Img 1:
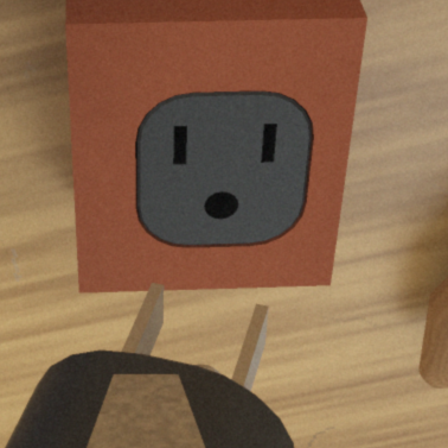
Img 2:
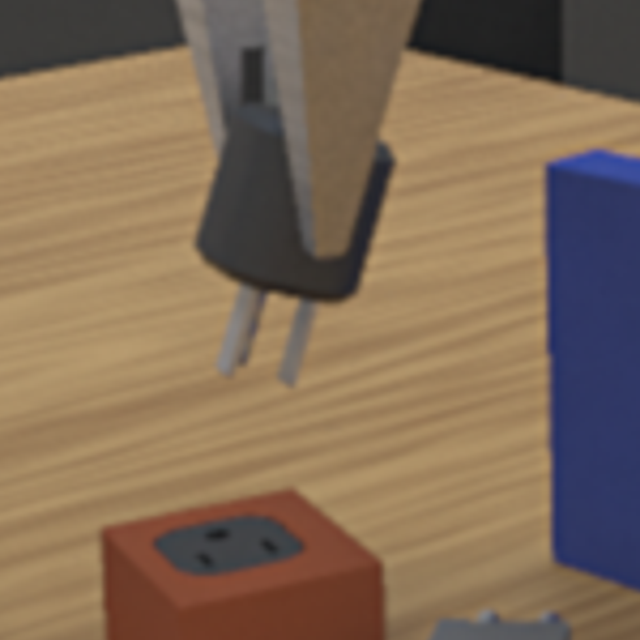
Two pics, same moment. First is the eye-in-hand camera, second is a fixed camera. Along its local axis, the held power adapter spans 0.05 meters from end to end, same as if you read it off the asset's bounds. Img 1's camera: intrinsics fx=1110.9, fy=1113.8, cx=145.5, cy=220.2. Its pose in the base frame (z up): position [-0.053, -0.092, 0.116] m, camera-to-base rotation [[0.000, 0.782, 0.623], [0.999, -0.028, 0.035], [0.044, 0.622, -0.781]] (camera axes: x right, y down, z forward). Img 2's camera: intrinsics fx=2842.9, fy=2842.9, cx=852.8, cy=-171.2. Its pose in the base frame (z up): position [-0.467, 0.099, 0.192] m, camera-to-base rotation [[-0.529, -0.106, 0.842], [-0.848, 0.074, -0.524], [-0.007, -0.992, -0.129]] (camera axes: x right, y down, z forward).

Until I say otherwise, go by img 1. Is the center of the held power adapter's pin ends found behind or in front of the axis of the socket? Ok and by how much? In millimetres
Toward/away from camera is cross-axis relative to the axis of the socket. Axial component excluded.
behind, 0.5 mm
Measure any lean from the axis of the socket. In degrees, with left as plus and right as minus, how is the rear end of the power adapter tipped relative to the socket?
+19°
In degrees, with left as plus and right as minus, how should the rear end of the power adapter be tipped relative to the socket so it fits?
-19°
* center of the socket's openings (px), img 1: [223, 173]
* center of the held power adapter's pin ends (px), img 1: [207, 342]
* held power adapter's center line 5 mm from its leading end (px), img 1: [197, 370]
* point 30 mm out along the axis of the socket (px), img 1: [246, 316]
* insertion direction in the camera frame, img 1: [-0.04, -0.62, 0.78]
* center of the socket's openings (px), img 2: [228, 544]
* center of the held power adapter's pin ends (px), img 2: [245, 372]
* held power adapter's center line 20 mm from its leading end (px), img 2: [274, 271]
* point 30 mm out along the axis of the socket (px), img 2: [222, 393]
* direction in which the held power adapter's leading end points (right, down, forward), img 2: [-0.27, 0.96, -0.06]
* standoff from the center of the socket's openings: 33.0 mm
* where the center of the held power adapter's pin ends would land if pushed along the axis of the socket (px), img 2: [251, 536]
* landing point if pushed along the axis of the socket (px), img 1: [188, 181]
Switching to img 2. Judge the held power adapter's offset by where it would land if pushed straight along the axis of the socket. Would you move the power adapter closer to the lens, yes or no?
Yes
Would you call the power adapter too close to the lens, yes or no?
No
